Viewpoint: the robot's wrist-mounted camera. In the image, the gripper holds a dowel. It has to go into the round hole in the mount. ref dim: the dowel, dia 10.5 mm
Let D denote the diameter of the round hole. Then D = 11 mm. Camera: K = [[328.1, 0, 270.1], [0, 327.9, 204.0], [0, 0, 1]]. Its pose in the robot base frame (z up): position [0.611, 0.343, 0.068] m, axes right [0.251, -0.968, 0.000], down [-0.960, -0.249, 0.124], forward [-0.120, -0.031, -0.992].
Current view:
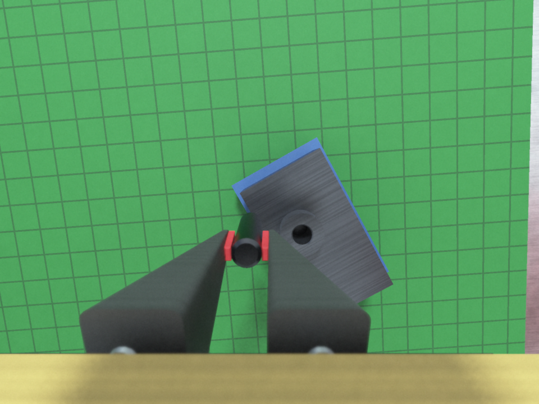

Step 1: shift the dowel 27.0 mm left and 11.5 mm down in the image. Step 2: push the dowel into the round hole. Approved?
No. That move goes the wrong way. Tilt the dowel's rear end 2° up in the image, pivoting on its tip. Shift the dowel 27.0 mm right and 11.5 mm down in the image. Then slide it straight in.
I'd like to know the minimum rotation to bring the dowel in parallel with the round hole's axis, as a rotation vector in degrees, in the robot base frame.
[-2, 2, 0]
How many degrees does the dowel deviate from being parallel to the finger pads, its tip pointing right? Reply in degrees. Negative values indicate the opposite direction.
-2
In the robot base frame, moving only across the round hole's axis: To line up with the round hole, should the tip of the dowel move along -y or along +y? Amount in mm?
29.0 mm -y
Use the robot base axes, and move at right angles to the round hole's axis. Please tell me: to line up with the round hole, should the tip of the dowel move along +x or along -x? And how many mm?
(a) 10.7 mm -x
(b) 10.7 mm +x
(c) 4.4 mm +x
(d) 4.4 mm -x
d
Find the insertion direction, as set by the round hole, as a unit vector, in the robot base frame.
[0.00, 0.00, -1.00]
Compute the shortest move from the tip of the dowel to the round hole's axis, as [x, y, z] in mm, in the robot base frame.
[-4.4, -29.0, 0.0]
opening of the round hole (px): (302, 235)
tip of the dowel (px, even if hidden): (251, 222)
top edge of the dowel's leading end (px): (250, 214)
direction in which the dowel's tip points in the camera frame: [-0.03, -0.16, 0.99]
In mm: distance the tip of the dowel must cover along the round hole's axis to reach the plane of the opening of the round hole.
Unclear when looking along the axis: about 16 to 35 mm. A side view would settle it.
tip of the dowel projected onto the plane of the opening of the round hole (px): (253, 214)
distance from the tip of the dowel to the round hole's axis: 29.3 mm
